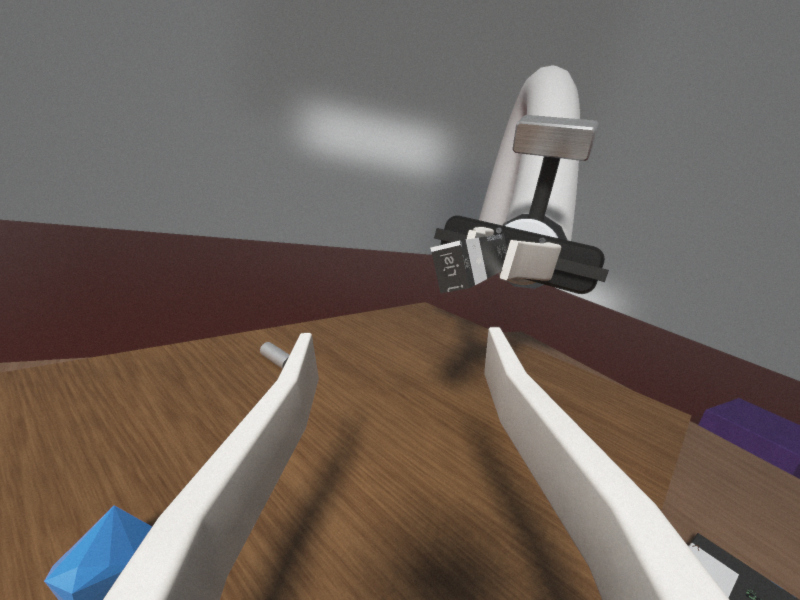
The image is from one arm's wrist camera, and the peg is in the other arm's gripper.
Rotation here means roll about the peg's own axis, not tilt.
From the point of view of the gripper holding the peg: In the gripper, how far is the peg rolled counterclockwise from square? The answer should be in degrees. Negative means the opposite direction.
-26.8
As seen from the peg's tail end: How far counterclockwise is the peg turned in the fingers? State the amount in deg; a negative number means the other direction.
-26.8
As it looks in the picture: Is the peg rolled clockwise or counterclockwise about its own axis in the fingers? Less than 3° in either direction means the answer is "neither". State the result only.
Counterclockwise
